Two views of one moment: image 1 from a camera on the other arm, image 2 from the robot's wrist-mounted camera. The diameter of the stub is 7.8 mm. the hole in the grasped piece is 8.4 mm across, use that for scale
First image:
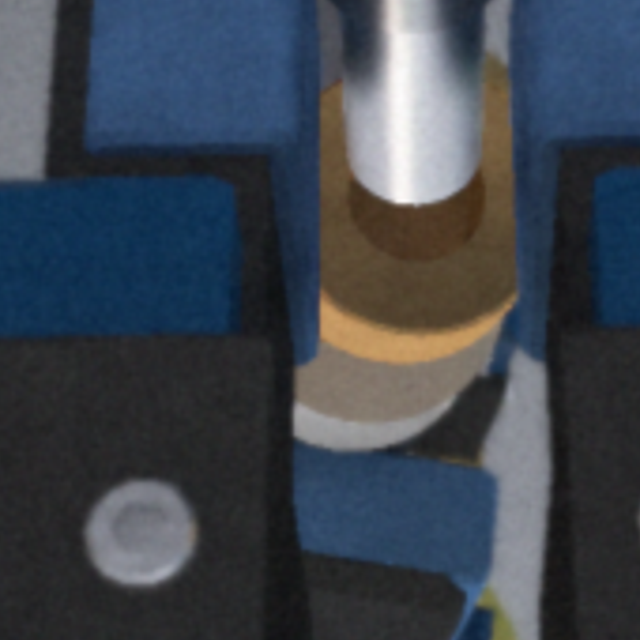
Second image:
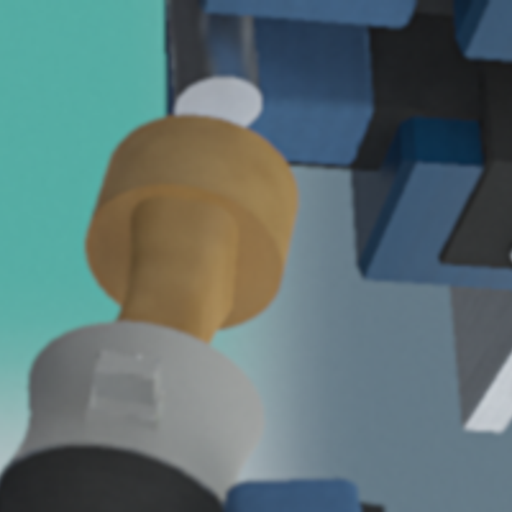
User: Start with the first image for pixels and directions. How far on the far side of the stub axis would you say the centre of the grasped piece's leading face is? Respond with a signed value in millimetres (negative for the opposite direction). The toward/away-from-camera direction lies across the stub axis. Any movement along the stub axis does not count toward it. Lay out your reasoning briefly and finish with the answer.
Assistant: The first image: leading end at [417, 193], stub at [414, 145]
The second image: leading end at [201, 190], stub at [218, 107]
Let g be the gap along the axis, d the offset away from the first image's camera, and s the offset to the right in the first image
s ≈ 0.1 mm
In the first image it looks 2.9 mm out along the axis: 0.53 g - 0.85 d = 2.9
In the second image it looks 6.8 mm out along the axis: 0.77 g - 0.15 d + 0.62 s = 6.8
Solving: g = 9.2 mm, d = 2.3 mm
Answer: 2.3
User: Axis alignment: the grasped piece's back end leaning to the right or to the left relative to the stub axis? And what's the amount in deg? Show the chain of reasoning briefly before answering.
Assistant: Leading end at [417, 193]
50 mm back along its center line: [333, 352]
If it were straight, that would be at [421, 527]
The difference has a component of 87.5 px to the left
At about 12.84 px/mm, that's 87.5 / 12.84 = 6.8 mm
Its back end leans asin(6.8 / 50) = 8° that way, so its leading end points to the right
Answer: 8° left
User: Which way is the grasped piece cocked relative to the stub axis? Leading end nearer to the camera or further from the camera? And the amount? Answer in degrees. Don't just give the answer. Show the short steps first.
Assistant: Leading end at [417, 193]
50 mm back along its center line: [333, 352]
If it were straight, that would be at [421, 527]
The difference has a component of 162.4 px further from the camera
At about 11.85 px/mm, that's 162.4 / 11.85 = 13.7 mm
Its back end leans asin(13.7 / 50) = 16° that way, so its leading end points nearer to the camera
Answer: 16° nearer
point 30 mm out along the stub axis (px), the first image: [417, 382]
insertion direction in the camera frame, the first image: [-0.01, -0.59, -0.81]
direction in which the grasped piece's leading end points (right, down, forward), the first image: [0.13, -0.34, -0.93]
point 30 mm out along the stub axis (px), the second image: [244, 397]
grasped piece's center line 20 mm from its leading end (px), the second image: [157, 359]
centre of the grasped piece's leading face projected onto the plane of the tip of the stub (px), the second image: [194, 107]
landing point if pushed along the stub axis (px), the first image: [416, 113]
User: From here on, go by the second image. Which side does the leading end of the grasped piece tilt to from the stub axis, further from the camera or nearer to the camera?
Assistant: further
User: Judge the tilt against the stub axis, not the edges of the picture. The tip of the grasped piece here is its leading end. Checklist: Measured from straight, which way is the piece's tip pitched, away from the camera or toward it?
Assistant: The tip is pitched 12° away from the camera.
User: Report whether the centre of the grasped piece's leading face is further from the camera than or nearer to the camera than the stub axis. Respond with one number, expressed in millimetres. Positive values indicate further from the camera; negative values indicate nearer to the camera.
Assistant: -0.4
